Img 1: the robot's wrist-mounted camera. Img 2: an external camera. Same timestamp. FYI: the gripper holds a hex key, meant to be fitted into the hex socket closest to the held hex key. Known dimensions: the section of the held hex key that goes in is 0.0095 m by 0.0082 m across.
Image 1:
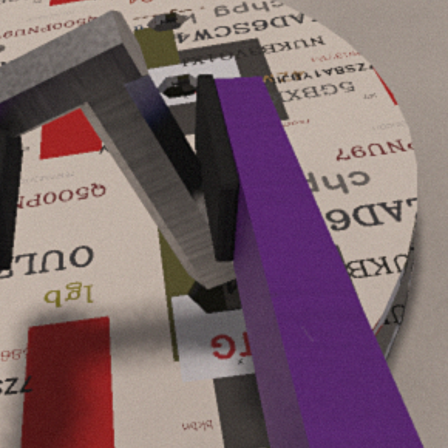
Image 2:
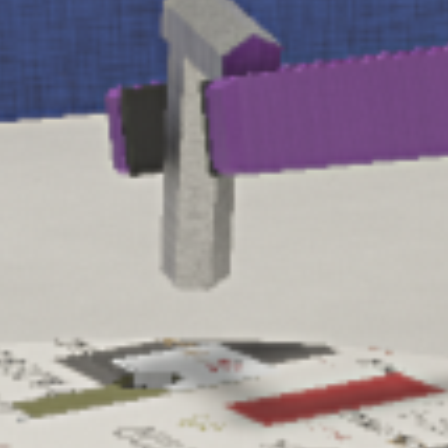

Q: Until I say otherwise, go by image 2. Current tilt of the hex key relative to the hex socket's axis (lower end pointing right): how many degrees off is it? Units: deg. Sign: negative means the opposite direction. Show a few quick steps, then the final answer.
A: Lower end at (194, 276)
30 mm back along its center line: (204, 73)
If it were straight, that would be at (181, 53)
The difference has a component of 21.2 px right
At about 7.64 px/mm, that's 21.2 / 7.64 = 2.8 mm
Its upper end leans asin(2.8 / 30) = 5° that way, so its lower end points left
=> -5

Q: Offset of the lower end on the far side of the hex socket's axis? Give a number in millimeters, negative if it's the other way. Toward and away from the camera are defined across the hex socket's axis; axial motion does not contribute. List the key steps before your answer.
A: Image 2: lower end at (194, 276), hex socket at (148, 380)
Image 1: lower end at (221, 265), hex socket at (219, 290)
Let g be the gap along the axis, d the offset away from image 2's camera, and s the offset to the right in image 2
s ≈ 7.1 mm
In image 2 it looks 13.5 mm out along the axis: 0.97 g + 0.25 d = 13.5
In image 1 it looks 0.6 mm across the axis (right is positive): 0.93 d - 0.36 s = 0.6
Solving: g = 13.0 mm, d = 3.4 mm
=> +3.4

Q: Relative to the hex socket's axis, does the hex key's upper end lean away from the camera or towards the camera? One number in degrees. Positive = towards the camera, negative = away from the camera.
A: +18
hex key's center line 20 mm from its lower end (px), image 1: (157, 161)
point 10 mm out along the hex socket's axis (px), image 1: (214, 243)
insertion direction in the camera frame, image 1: [0.17, 0.80, 0.57]
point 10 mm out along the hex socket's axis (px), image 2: (144, 307)
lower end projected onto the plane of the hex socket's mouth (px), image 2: (200, 370)
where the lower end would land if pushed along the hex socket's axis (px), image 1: (228, 328)

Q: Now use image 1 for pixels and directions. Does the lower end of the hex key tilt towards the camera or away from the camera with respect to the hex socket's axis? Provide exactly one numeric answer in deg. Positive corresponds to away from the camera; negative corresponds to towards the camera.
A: -1

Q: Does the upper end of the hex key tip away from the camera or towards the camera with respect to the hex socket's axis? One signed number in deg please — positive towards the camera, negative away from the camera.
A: -1
